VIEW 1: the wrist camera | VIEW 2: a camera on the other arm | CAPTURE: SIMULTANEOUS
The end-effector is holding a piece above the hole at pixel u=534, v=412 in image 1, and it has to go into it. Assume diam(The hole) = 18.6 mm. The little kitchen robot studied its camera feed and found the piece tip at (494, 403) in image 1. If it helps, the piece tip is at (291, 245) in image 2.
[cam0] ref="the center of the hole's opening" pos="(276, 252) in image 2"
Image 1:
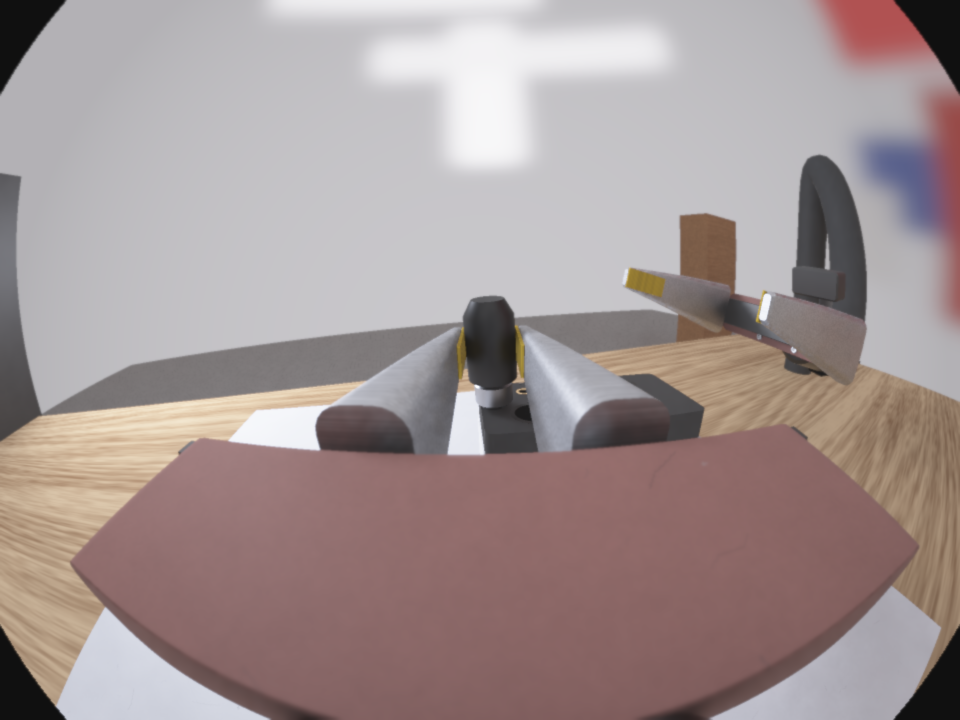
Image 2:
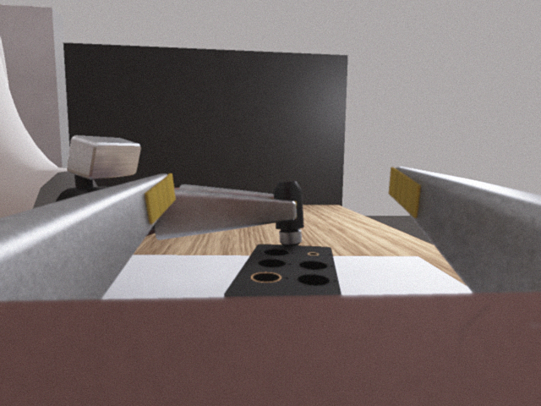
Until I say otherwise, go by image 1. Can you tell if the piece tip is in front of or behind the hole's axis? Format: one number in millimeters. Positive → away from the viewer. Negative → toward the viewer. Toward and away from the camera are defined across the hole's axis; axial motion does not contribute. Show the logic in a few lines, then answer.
Image 1: tip at (494, 403), hole at (534, 412)
Image 2: tip at (291, 245), hole at (276, 252)
Let g be the gap along the axis, d the offset away from image 1's camera, and s the offset to the right in image 1
s ≈ -18.7 mm
In image 1 it looks 3.9 mm out along the axis: 0.91 g + 0.42 d + 0.03 s = 3.9
In image 2 it looks 11.6 mm across the axis (right is positive): 0.97 d - 0.25 s = 11.6
Solving: g = 1.6 mm, d = 7.1 mm
Answer: 7.1
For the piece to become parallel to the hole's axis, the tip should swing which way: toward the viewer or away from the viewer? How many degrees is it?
5 degrees toward
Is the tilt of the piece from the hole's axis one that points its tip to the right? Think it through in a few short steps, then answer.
Tip at (494, 403)
50 mm back along its center line: (487, 299)
If it were straight, that would be at (491, 297)
The difference has a component of 3.7 px to the left
At about 2.3 px/mm, that's 3.7 / 2.3 = 1.6 mm
Its rear end leans asin(1.6 / 50) = 2° that way, so its tip points to the right
Answer: yes
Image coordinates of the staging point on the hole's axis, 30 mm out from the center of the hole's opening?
(535, 348)
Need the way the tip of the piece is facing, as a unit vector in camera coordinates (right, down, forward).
[0.08, 0.93, 0.35]
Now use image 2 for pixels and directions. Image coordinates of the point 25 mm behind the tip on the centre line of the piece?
(289, 213)
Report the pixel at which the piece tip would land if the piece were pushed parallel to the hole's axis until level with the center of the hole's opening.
(290, 247)
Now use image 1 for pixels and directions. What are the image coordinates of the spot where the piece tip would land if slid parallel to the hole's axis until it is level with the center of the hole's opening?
(494, 406)
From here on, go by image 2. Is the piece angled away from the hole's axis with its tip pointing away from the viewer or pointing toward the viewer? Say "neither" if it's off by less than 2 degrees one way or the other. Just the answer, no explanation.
toward
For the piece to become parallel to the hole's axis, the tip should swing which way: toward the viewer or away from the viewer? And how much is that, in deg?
3 degrees away
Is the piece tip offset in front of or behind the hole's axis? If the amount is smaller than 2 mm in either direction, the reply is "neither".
behind
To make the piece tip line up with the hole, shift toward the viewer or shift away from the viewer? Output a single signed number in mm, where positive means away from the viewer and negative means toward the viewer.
-16.5
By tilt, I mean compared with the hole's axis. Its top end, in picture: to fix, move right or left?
right
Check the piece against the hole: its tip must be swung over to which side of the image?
Left
